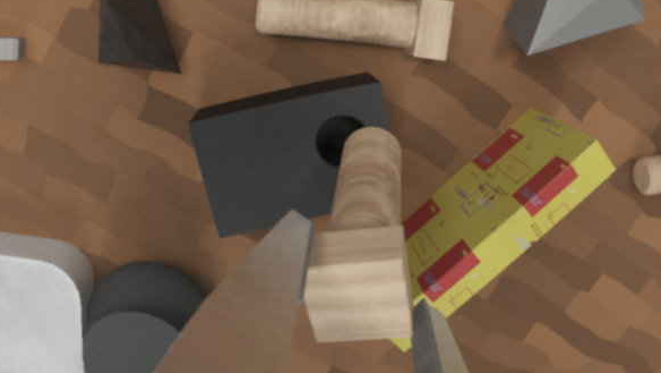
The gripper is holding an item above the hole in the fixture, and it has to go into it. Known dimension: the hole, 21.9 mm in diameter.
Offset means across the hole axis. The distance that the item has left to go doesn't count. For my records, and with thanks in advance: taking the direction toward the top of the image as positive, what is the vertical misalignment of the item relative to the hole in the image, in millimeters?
+3.7 mm
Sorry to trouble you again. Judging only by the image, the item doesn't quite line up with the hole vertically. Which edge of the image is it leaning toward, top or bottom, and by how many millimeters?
Top, 3.7 mm
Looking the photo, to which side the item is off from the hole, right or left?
Right
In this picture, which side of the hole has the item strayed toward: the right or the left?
It has strayed toward the right.
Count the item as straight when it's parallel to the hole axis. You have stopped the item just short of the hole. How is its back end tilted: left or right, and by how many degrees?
Left, 11°
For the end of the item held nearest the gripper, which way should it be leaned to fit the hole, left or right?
right
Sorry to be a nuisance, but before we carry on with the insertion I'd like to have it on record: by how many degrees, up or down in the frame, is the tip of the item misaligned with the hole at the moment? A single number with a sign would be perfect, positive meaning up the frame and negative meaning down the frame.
+14°
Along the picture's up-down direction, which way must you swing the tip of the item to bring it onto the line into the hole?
Downward
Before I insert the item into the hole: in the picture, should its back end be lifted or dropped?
Lifted
